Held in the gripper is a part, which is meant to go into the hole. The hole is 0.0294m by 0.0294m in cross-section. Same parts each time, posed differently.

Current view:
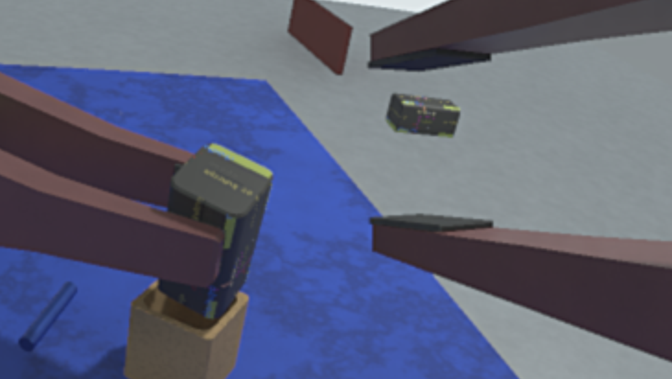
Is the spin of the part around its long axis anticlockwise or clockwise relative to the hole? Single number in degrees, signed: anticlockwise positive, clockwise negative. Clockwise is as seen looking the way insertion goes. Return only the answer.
1
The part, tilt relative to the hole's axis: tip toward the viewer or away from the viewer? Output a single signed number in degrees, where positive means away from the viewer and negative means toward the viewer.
17
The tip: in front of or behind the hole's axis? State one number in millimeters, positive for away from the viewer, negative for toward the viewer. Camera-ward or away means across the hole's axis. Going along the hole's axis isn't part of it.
-1
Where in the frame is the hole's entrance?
[191, 299]
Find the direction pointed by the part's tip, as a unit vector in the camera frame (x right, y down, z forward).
[-0.19, 0.75, 0.64]
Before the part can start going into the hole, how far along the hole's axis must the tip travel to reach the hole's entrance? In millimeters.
9 mm

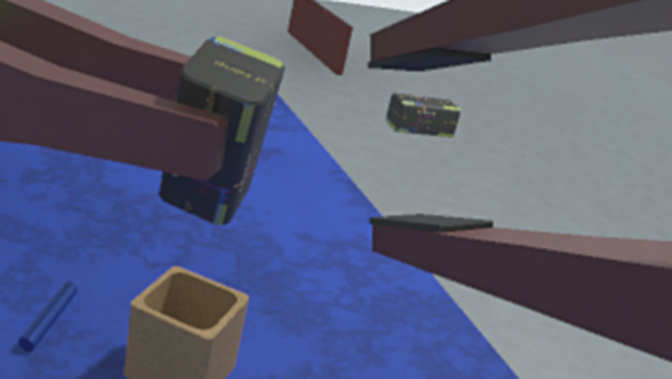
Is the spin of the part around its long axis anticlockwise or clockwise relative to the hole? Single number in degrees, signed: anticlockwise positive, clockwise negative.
7
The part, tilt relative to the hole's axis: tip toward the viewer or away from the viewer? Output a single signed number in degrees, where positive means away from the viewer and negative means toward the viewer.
18
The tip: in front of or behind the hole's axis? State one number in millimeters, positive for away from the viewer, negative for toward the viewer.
2
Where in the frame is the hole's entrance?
[191, 299]
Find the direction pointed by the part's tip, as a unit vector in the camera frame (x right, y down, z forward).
[-0.22, 0.72, 0.65]
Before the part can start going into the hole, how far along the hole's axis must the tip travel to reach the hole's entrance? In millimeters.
45 mm

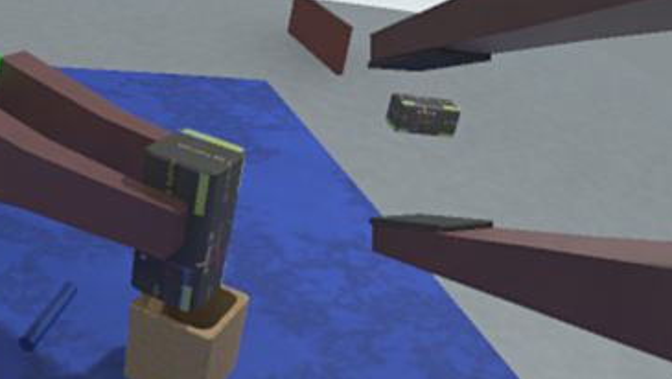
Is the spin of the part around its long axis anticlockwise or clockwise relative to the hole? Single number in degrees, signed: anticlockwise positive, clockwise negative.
0
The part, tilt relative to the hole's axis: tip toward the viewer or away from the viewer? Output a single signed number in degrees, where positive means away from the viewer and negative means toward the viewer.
0
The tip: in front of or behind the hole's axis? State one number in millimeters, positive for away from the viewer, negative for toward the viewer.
-7
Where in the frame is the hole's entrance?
[191, 299]
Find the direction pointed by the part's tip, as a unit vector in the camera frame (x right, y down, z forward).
[-0.18, 0.90, 0.39]
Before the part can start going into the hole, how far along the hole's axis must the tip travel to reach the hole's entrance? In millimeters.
10 mm

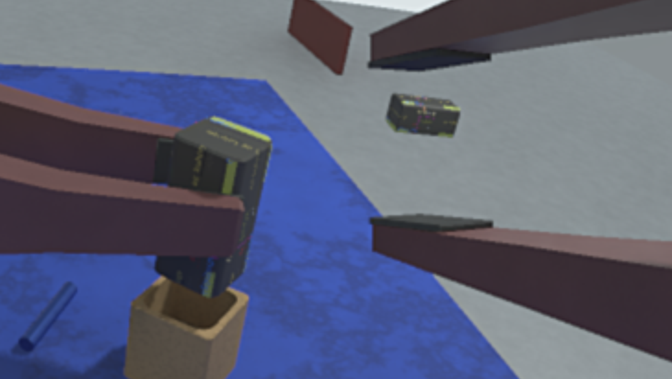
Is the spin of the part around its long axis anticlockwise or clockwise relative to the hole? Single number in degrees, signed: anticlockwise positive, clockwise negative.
-2
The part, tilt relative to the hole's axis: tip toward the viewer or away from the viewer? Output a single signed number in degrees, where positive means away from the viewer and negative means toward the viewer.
0
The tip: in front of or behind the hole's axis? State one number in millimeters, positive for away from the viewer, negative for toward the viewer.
-2
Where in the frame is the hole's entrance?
[191, 299]
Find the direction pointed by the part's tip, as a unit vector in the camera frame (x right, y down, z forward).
[-0.20, 0.90, 0.40]
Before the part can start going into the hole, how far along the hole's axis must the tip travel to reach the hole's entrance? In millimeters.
15 mm

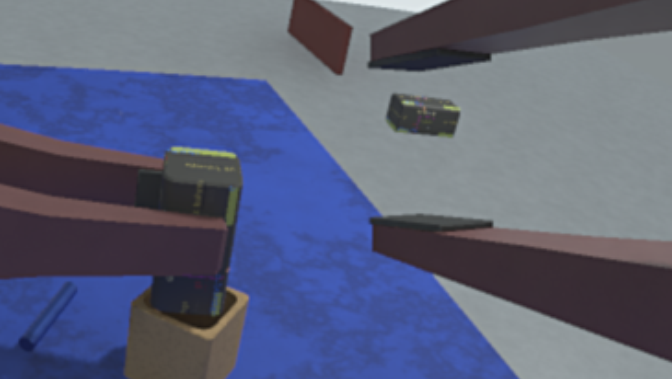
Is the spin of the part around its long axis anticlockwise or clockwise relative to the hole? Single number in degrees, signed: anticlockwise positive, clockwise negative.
30
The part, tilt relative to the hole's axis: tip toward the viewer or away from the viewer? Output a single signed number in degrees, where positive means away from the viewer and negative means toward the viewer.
0
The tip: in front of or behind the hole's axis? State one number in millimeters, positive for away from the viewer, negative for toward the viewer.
1
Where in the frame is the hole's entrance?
[191, 299]
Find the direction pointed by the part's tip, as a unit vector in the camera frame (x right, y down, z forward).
[-0.16, 0.90, 0.40]
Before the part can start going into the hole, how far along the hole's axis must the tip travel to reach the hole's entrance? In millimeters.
2 mm

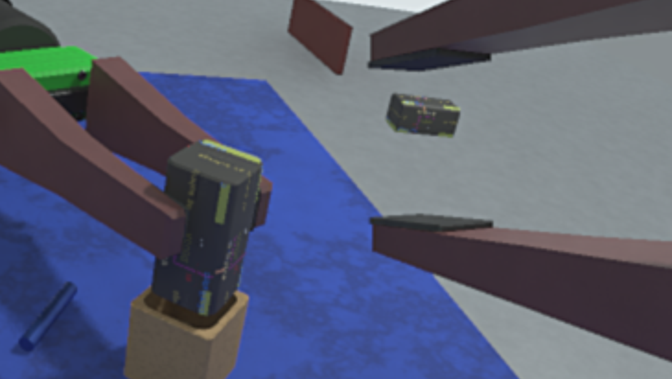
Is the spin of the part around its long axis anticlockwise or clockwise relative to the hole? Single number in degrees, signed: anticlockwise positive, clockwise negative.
0
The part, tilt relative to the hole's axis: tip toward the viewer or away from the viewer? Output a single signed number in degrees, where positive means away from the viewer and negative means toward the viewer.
0
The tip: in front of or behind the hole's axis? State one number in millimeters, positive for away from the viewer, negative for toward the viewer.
1
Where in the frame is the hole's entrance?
[191, 299]
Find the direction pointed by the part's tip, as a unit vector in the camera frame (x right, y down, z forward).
[-0.18, 0.90, 0.39]
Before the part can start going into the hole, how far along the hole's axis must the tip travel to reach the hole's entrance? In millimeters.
5 mm

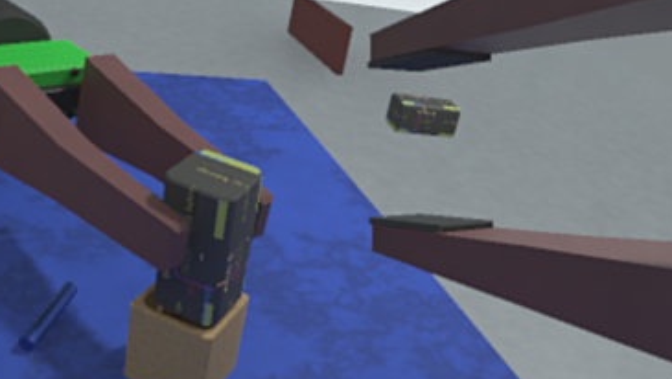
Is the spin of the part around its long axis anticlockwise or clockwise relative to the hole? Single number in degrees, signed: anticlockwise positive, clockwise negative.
0
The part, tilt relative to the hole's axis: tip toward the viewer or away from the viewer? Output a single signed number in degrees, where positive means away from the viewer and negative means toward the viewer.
4
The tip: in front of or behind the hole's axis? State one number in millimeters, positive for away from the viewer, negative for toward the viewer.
-1
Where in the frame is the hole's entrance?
[191, 299]
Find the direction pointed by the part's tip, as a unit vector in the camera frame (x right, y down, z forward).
[-0.15, 0.88, 0.45]
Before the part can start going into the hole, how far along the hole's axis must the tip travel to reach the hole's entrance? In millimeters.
2 mm

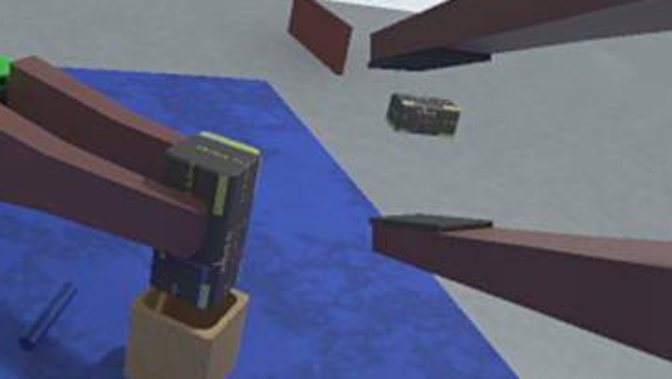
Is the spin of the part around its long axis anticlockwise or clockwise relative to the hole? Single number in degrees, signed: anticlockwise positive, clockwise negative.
0
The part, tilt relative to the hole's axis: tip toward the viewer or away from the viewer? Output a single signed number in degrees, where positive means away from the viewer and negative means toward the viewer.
0
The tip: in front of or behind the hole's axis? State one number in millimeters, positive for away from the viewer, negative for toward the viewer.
0
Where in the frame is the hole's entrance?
[191, 299]
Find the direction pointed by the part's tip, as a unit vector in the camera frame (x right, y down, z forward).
[-0.18, 0.90, 0.39]
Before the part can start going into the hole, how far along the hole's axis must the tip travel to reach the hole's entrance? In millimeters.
8 mm
